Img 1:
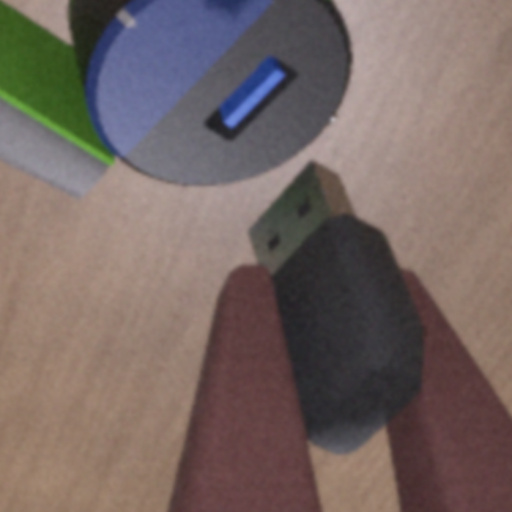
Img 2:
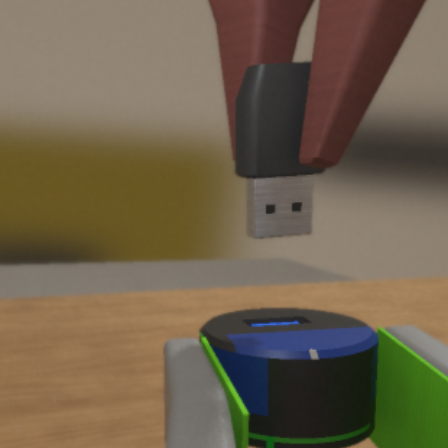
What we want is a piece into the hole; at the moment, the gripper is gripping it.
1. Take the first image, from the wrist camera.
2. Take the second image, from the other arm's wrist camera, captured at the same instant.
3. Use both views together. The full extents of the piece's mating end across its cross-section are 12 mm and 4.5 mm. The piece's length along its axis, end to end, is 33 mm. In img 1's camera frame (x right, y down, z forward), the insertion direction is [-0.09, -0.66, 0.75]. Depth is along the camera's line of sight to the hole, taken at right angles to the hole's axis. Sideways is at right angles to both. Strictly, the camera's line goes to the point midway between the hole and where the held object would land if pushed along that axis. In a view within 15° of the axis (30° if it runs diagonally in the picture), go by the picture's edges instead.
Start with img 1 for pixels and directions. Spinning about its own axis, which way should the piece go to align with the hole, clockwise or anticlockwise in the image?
It should go clockwise.
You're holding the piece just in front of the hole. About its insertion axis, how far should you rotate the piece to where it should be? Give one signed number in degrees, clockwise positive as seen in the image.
+4.8°
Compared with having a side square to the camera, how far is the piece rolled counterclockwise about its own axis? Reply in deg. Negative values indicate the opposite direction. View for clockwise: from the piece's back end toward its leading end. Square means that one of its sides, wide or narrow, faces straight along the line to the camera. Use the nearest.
35.0
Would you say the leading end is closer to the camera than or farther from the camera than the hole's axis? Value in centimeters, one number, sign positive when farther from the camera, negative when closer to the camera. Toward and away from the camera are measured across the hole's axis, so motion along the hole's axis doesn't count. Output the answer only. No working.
0.22
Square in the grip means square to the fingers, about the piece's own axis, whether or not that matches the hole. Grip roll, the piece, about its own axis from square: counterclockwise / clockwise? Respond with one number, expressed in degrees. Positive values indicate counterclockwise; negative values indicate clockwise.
-25.5
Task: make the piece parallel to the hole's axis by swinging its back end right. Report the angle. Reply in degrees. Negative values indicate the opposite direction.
1.0
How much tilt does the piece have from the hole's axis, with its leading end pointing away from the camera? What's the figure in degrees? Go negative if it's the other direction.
2.2
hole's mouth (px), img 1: (250, 99)
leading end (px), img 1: (292, 201)
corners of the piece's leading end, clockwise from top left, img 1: (310, 157), (340, 173), (275, 244), (245, 230)
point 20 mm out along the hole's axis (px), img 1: (291, 204)
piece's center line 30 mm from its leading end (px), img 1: (358, 392)
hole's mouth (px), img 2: (276, 321)
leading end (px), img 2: (278, 235)
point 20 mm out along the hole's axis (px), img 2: (277, 223)
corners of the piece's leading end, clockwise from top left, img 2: (245, 235), (302, 231), (312, 234), (253, 239)
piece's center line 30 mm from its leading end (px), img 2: (281, 78)
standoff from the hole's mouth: 1.74 cm
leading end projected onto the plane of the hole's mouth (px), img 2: (277, 318)
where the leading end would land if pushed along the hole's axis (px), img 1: (257, 111)
